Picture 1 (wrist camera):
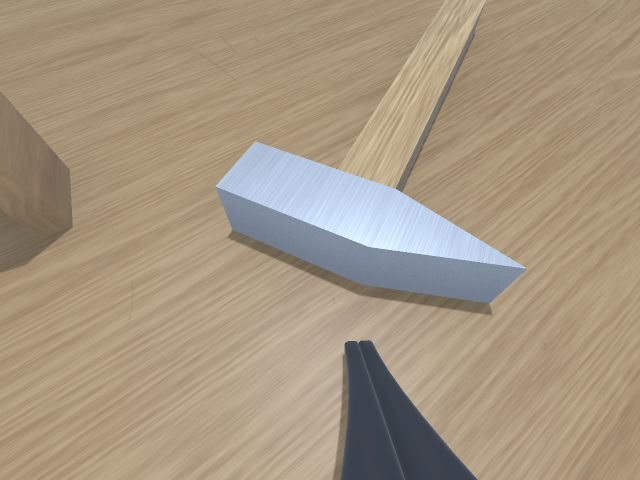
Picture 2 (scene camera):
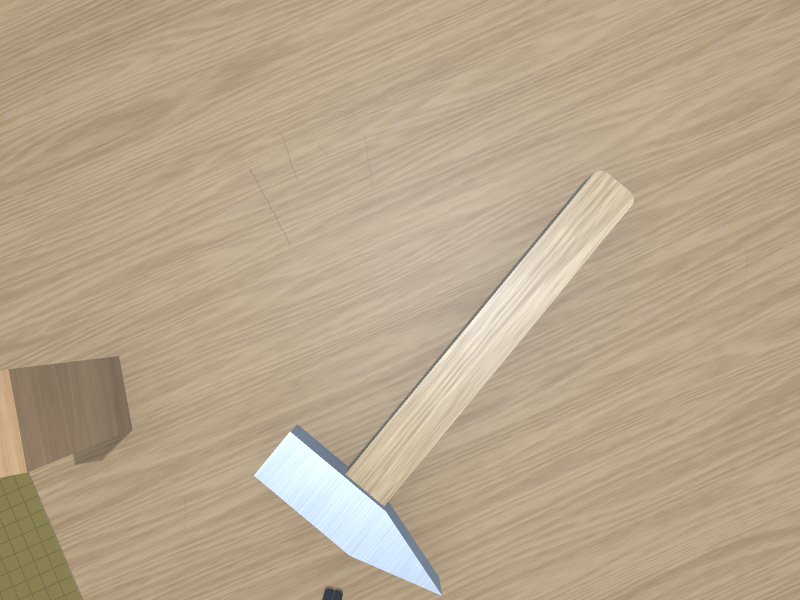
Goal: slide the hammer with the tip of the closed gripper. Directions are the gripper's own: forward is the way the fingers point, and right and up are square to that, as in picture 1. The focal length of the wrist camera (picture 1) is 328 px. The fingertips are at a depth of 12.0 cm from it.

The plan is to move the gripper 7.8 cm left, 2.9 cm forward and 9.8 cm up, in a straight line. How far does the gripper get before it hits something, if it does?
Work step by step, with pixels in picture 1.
Path of the gripper's tip: (358, 345) to (135, 78)
Height above the table: 0.7 cm to 6.0 cm
Nothing is in the way.
Answer: All the way
